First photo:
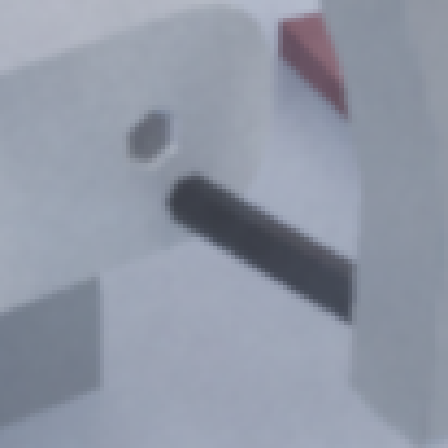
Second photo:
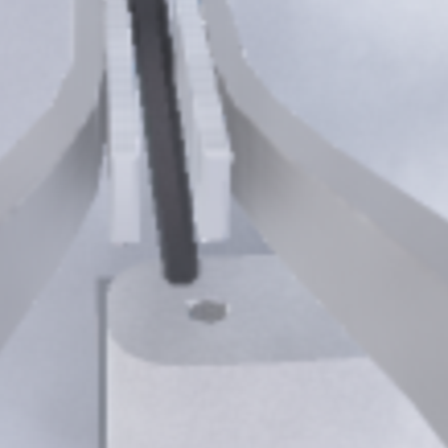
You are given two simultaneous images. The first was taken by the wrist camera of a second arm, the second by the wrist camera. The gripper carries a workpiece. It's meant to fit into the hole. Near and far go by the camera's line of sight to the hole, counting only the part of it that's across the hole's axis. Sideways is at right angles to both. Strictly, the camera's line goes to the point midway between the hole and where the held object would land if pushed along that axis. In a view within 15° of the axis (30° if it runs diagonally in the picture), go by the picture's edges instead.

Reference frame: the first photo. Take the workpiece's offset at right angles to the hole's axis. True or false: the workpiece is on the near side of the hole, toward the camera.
False
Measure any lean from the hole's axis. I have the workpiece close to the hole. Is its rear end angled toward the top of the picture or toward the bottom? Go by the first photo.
Top
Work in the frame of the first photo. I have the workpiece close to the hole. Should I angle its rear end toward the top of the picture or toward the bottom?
Bottom
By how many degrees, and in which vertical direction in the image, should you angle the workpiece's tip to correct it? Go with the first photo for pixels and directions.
5° up
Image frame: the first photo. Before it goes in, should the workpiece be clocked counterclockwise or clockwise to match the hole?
clockwise
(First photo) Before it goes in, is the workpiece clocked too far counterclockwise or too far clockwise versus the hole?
counterclockwise
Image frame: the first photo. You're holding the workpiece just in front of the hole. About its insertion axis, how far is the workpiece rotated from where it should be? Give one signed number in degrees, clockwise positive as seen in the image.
-22°
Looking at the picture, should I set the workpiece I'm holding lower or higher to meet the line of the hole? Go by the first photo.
higher
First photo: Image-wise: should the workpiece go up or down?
Up
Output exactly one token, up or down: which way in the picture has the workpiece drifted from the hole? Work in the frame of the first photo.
down
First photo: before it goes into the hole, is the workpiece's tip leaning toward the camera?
yes
